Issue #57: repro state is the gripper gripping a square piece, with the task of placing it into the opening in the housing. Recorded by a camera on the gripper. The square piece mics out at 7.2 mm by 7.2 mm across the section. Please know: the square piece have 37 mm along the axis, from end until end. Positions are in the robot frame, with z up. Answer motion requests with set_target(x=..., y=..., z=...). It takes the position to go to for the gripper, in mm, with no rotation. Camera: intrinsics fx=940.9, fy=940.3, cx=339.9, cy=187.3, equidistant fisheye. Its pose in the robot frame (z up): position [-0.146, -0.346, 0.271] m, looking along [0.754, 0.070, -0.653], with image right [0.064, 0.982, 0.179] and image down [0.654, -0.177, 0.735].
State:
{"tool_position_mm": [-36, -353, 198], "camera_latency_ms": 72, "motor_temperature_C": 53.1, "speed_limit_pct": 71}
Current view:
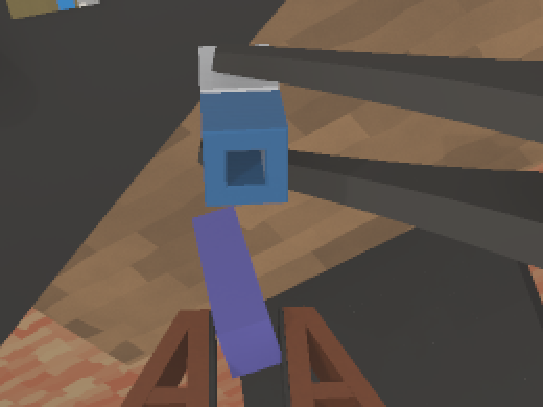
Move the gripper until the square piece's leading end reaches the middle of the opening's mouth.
set_target(x=-22, y=-347, z=172)

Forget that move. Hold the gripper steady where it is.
set_target(x=-36, y=-353, z=198)
